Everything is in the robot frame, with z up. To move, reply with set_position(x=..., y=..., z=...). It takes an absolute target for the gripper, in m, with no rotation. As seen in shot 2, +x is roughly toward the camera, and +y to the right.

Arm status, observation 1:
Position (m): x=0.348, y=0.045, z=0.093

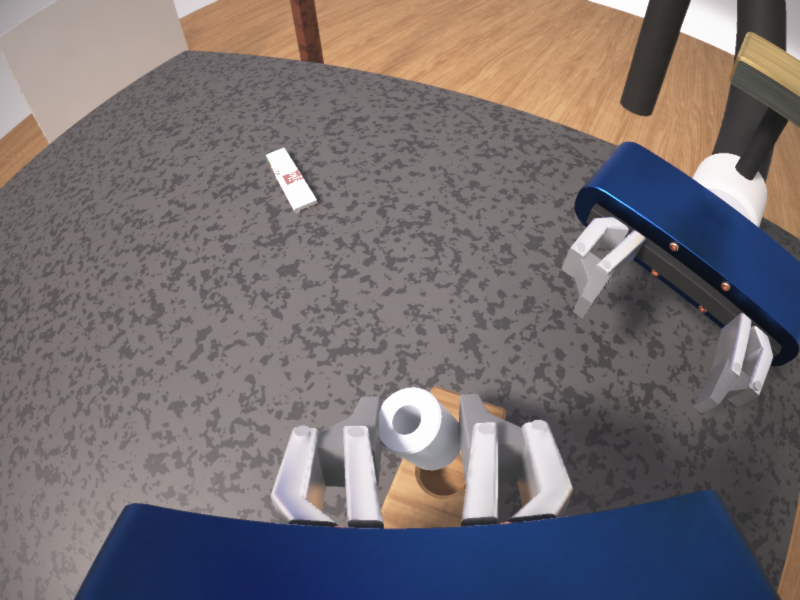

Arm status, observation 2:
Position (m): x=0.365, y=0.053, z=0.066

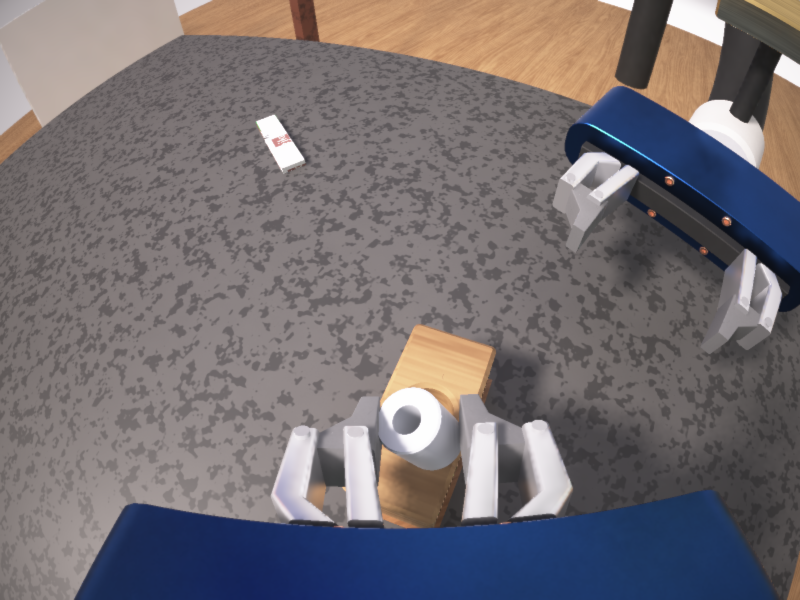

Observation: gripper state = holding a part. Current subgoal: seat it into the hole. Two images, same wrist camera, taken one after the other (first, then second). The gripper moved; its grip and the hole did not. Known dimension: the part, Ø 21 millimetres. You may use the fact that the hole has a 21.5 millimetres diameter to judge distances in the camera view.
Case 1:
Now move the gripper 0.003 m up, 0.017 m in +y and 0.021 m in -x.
set_position(x=0.344, y=0.070, z=0.069)
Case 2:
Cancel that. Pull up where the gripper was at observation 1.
x=0.348, y=0.045, z=0.093
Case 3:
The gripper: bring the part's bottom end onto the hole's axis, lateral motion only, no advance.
set_position(x=0.349, y=0.050, z=0.066)
